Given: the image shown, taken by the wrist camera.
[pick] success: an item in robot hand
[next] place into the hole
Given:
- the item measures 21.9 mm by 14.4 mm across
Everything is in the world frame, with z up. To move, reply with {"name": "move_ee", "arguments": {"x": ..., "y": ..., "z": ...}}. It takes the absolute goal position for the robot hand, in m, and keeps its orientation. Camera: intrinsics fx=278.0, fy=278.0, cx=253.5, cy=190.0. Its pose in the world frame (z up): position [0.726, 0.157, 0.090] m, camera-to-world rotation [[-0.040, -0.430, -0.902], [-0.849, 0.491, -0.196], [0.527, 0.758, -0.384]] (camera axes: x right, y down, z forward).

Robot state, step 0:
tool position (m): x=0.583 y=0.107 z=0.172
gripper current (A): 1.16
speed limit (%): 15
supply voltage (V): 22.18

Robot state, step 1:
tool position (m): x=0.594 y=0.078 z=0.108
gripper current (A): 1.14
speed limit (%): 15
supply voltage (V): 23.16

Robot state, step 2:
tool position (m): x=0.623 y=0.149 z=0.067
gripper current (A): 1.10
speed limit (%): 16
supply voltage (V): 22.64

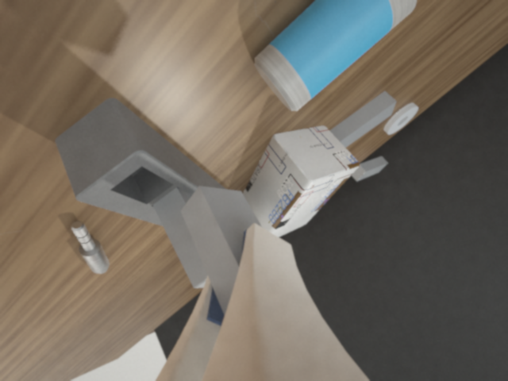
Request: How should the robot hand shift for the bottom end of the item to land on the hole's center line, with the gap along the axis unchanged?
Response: {"name": "move_ee", "arguments": {"x": 0.623, "y": 0.170, "z": 0.067}}
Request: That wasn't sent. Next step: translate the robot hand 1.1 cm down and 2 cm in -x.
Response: {"name": "move_ee", "arguments": {"x": 0.603, "y": 0.149, "z": 0.056}}
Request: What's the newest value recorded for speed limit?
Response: 16%
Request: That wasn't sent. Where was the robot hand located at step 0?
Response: x=0.583 y=0.107 z=0.172
